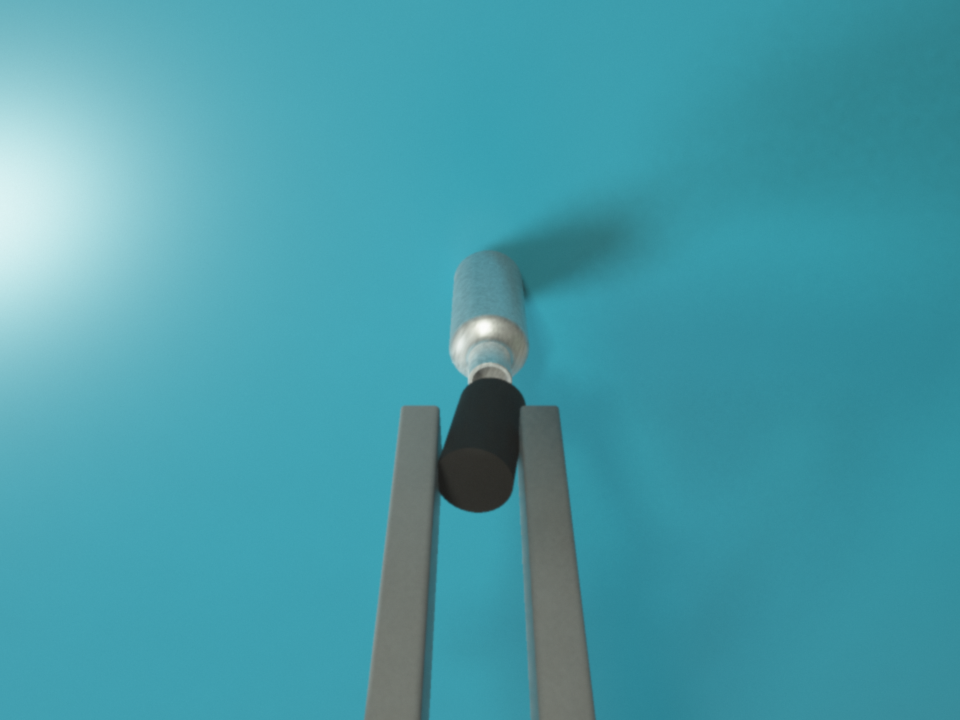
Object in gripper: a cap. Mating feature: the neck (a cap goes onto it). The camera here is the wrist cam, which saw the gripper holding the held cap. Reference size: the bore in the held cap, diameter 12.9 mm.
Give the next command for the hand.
Tilt the cap's rear end 8° right and 4° farther from the camera, pivoting on its leading end. Move the cap 10 mm farther from the camera. Then slide it straight on.
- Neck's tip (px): (490, 381)
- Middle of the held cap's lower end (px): (492, 406)
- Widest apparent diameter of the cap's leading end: 68 px
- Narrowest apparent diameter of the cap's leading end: 57 px
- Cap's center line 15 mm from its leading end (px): (483, 442)
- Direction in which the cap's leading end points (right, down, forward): [0.15, -0.46, 0.88]
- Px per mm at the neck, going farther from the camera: 3.1
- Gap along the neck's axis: 26 mm
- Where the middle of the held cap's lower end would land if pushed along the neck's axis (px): (491, 348)
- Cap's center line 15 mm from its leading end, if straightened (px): (493, 447)
